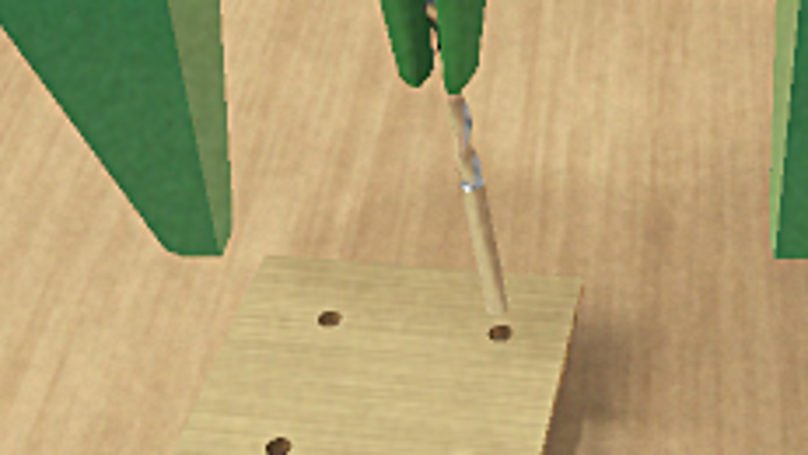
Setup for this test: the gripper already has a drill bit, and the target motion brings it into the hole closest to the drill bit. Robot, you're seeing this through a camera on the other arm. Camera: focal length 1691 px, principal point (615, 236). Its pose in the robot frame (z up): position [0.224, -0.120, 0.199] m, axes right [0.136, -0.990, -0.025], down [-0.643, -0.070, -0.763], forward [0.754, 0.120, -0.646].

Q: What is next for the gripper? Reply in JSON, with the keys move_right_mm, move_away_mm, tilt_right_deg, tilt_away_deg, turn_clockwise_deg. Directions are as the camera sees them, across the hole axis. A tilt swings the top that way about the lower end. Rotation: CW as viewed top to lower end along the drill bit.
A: {"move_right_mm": 0.0, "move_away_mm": 0.1, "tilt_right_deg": 5, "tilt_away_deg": -2, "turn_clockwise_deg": 0}
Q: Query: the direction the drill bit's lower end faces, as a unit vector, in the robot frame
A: [-0.01, -0.09, -1.00]
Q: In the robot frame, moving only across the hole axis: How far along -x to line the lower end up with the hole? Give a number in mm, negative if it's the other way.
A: -0.1
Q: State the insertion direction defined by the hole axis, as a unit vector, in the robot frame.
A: [0.00, 0.00, -1.00]
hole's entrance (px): (500, 333)
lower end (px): (498, 309)
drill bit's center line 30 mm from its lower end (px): (466, 156)
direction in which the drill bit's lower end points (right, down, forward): [0.11, 0.78, 0.62]
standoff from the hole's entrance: 5.2 mm
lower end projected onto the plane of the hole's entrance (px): (500, 333)
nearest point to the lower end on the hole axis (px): (498, 309)
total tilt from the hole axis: 5 degrees
